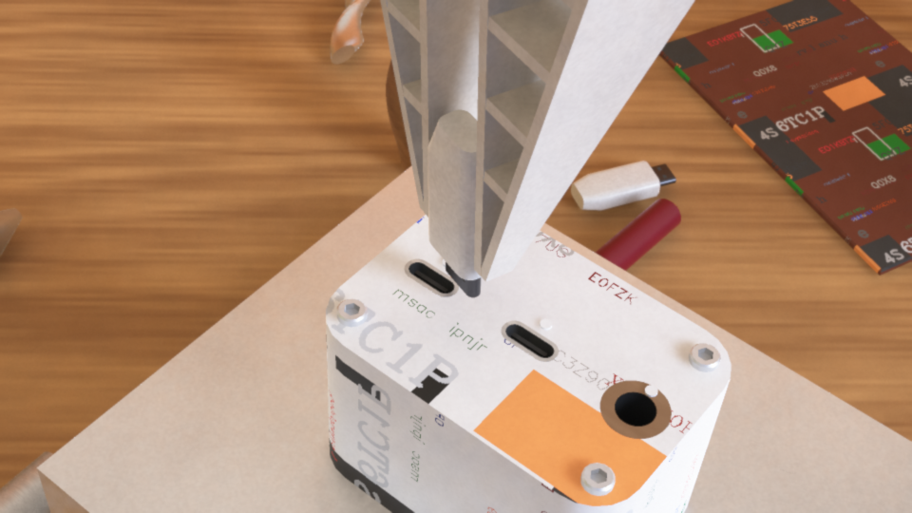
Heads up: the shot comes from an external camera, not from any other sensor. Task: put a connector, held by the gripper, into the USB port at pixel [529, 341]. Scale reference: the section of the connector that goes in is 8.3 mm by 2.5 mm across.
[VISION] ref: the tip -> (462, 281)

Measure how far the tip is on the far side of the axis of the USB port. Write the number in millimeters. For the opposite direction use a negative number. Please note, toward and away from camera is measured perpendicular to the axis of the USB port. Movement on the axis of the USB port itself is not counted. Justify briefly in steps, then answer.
Tip at (462, 281), USB port at (529, 341)
Gap along the axis ≈ 3.7 mm
Pushed straight in, it lands at (461, 296)
Its miss has a component of 36.6 px farther from the camera
Scale that way ≈ 4.74 px/mm
Offset = 36.6 / 4.74 = 7.7 mm
=> 7.7
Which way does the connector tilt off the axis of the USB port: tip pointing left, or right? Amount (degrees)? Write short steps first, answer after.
Tip at (462, 281)
30 mm back along its center line: (465, 146)
If it were straight, that would be at (474, 145)
The difference has a component of 9.2 px left
At about 6.88 px/mm, that's 9.2 / 6.88 = 1.3 mm
Its upper end leans asin(1.3 / 30) = 2° that way, so its tip points right
=> right, 2°
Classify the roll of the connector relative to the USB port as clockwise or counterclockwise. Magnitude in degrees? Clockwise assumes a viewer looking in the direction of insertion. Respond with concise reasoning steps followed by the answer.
Across its tip, its midline runs from (456, 284) to (469, 278)
Matched to the USB port, that would run from (458, 285) to (467, 276)
So it's rolled about 18° clockwise
=> clockwise, 18°
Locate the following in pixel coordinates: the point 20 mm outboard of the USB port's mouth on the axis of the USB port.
(542, 256)
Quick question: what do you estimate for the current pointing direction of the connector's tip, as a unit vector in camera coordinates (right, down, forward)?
[0.00, 0.67, 0.75]
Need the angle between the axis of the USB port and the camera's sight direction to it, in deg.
39°
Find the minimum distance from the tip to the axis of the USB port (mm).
14.1 mm
